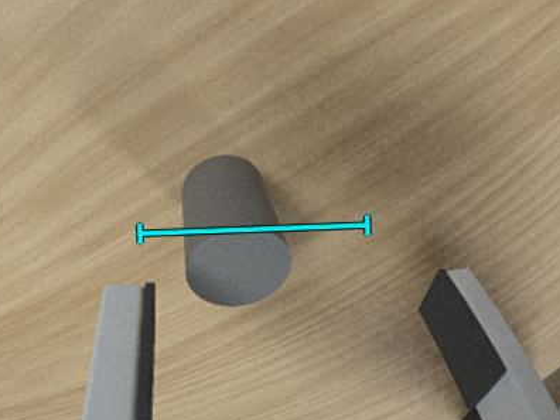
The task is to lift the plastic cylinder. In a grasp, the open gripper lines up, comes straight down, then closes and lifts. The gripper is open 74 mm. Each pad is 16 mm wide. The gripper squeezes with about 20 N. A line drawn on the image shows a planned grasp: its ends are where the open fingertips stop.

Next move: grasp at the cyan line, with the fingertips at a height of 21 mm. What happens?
It's held firmly, and lifts cleanly.
